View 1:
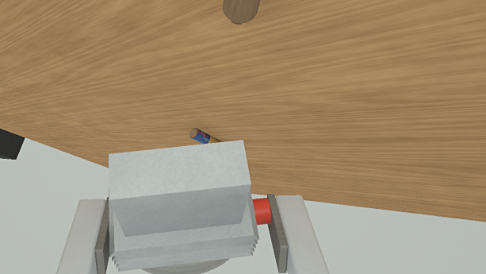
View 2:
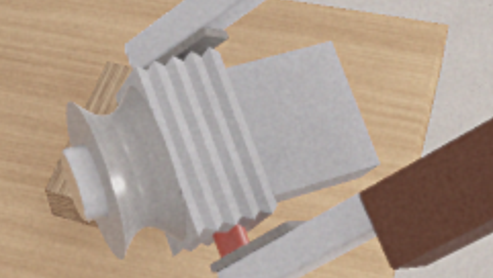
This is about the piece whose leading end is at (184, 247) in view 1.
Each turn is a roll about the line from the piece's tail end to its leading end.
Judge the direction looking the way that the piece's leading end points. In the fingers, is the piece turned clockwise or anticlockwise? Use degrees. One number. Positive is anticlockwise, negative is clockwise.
5
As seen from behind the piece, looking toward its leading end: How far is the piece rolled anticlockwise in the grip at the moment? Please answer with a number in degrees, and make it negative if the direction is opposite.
5
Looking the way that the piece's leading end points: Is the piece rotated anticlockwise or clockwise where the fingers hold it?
Anticlockwise
